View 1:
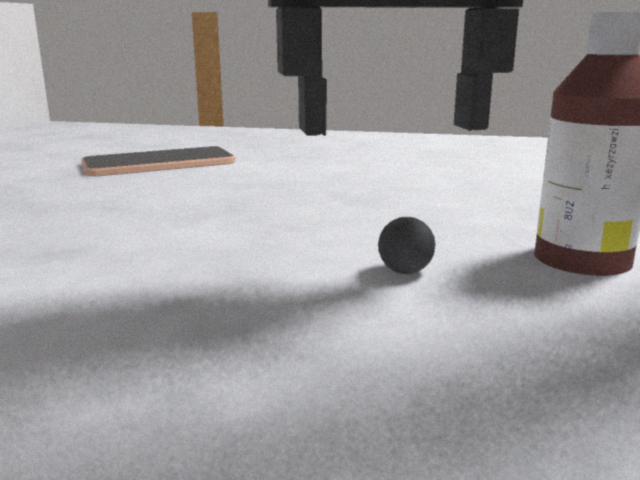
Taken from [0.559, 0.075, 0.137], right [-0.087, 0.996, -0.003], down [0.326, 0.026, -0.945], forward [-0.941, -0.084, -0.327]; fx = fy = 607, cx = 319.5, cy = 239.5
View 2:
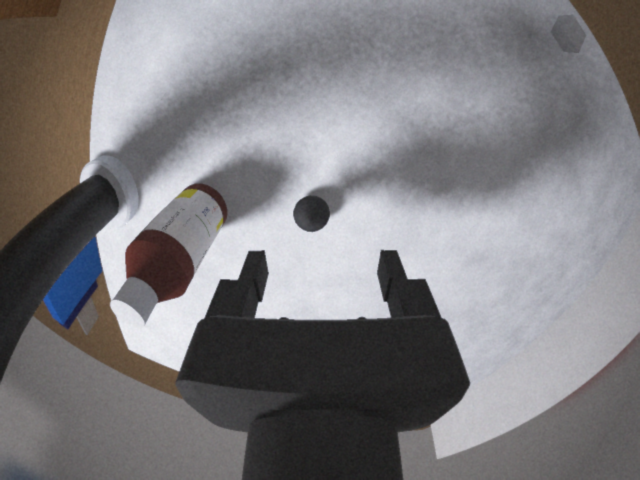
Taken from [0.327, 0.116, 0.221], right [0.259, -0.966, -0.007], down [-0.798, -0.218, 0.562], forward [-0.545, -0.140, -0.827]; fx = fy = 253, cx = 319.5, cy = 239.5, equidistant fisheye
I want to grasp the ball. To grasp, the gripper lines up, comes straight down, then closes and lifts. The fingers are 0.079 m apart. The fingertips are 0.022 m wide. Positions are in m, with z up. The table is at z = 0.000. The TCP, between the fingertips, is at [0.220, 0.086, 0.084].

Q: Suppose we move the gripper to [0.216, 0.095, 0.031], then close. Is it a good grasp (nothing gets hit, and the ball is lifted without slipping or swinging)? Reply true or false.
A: false
